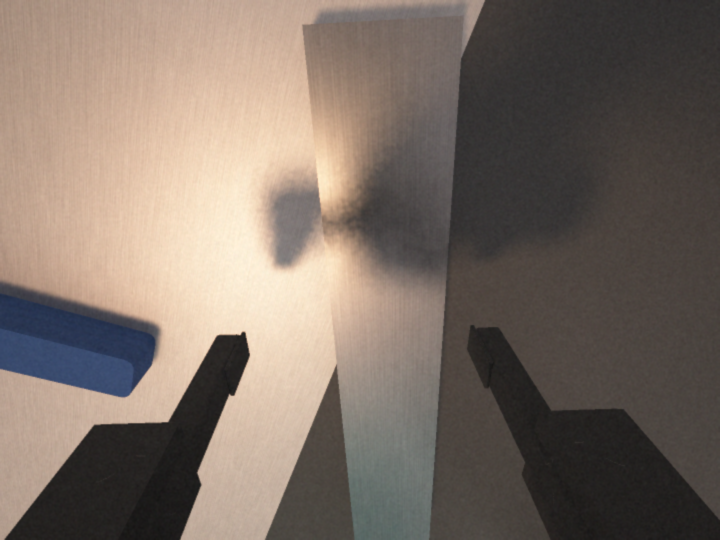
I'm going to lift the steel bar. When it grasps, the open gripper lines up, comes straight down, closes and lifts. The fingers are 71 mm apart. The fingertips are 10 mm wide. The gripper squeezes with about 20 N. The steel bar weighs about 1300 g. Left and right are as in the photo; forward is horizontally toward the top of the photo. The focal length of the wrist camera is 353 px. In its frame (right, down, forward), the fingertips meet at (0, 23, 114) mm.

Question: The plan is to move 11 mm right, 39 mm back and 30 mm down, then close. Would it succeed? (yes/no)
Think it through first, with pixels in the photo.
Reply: Open fingertips: (302, 371) and (460, 366)
Their height above the table: 8 mm
Way in: clear.
The fingers overlap it by 7 mm from their tips.
Width at the pads: 43 mm
Once gripped, the pads press on it head-on.
Weight: about 1300 g
Center of mass: (387, 368), 2 mm horizontally from the middle of where it's gripped
The pads can hold that.
Answer: yes

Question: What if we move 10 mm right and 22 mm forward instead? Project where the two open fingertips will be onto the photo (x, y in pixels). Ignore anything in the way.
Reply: (273, 283) and (513, 276)

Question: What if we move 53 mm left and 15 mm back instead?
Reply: (95, 380) and (306, 374)
